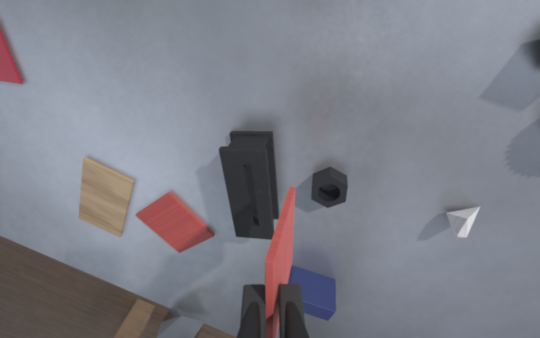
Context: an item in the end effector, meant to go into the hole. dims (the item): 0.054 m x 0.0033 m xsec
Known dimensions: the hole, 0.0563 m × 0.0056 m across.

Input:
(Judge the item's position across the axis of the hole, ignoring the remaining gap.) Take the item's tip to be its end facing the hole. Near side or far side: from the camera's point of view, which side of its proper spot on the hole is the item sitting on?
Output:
Near side

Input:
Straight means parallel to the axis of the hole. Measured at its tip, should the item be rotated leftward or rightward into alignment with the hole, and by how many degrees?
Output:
Leftward, 3.9°

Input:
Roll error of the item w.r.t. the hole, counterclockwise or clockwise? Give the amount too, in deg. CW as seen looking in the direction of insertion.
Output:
Clockwise, 2.5 deg

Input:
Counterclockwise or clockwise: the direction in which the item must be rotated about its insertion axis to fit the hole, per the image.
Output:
counterclockwise

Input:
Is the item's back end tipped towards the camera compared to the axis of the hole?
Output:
Yes

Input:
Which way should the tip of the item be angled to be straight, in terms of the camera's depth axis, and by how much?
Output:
Toward the camera, 8.2°

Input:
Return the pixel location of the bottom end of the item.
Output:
(291, 226)

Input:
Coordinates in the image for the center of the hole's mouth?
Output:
(251, 197)

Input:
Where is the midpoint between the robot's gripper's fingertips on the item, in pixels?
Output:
(272, 292)

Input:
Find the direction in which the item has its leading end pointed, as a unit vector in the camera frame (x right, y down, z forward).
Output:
[0.21, -0.42, 0.88]

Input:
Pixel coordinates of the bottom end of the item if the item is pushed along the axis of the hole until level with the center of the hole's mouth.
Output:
(296, 194)

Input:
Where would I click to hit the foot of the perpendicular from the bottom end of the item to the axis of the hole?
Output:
(240, 227)
